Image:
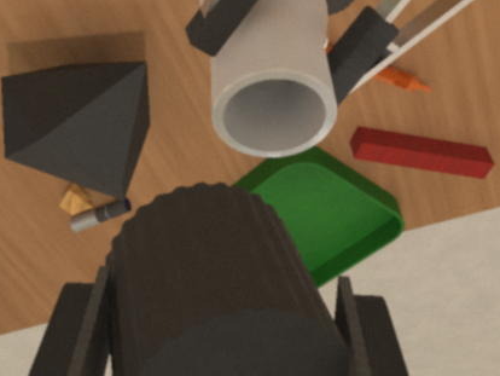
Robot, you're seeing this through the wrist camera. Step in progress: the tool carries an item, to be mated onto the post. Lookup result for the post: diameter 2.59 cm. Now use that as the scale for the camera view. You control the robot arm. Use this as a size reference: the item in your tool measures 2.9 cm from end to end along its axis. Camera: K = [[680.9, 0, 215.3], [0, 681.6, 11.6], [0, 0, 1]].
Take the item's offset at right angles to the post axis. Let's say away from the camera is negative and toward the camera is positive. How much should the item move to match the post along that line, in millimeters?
+4 mm
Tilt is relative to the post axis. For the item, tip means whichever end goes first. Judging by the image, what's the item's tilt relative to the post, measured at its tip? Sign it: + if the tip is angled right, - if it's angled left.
-12°
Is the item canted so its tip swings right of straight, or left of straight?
Left
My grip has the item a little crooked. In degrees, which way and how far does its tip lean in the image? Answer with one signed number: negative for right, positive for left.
12°
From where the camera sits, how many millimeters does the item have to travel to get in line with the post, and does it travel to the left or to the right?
16 mm, to the right
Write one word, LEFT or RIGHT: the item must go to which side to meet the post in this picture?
RIGHT
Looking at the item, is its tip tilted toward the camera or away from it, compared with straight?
away
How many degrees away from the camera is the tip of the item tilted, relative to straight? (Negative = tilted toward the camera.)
18°
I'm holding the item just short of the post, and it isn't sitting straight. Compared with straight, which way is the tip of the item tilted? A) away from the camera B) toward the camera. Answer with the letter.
A
